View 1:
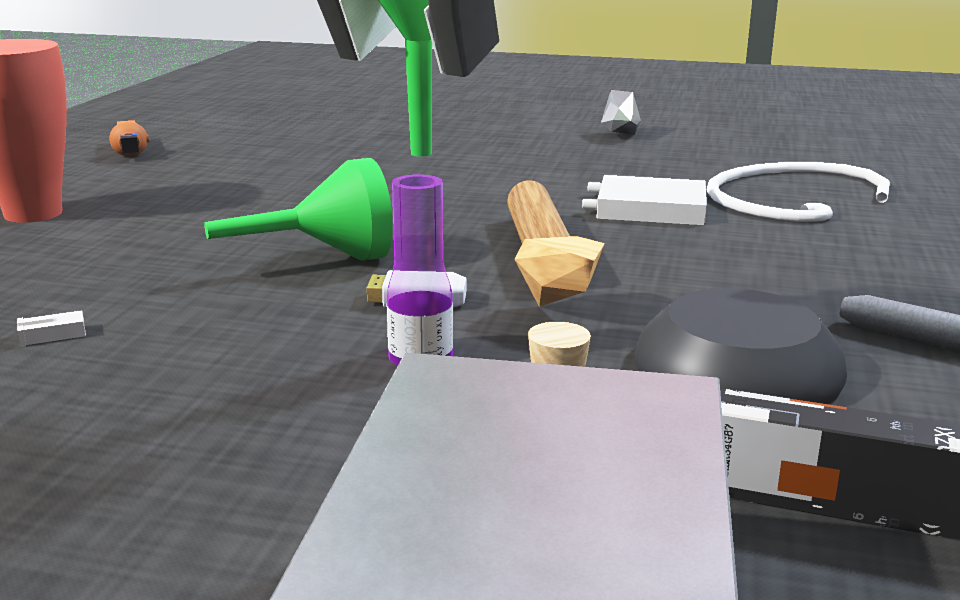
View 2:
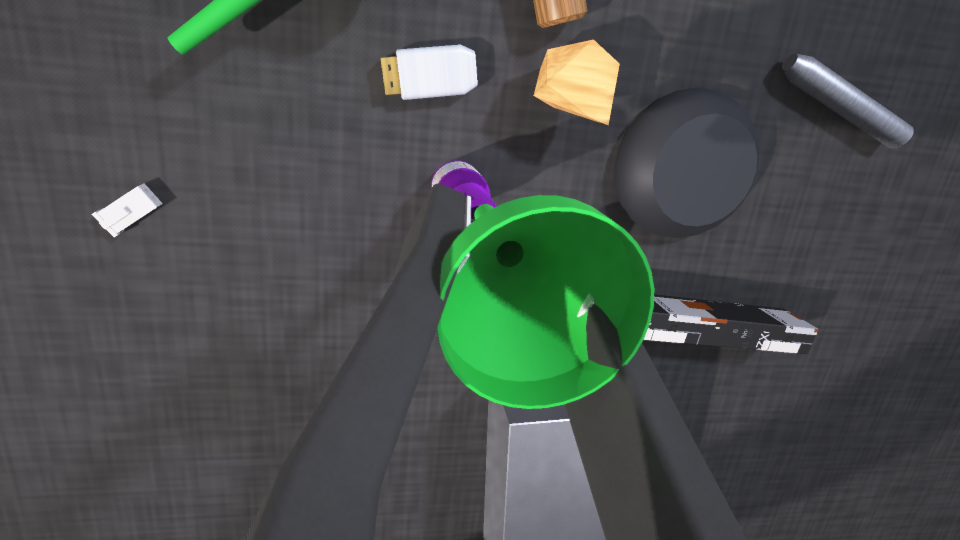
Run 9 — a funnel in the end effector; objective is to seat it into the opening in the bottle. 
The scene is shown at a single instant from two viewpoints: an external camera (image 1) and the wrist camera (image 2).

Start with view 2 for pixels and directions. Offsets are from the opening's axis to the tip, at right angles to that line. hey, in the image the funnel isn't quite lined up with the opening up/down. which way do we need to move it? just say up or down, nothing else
down
